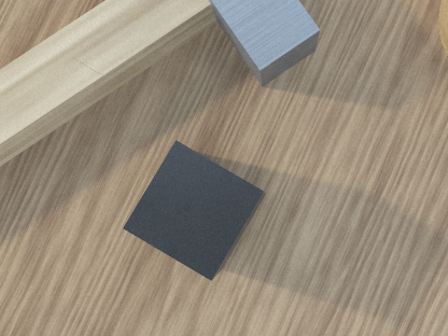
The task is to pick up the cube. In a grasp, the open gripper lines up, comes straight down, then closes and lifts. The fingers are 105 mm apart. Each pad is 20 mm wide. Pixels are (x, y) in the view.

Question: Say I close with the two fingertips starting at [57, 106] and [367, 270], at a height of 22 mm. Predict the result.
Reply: It's held firmly, and lifts cleanly.
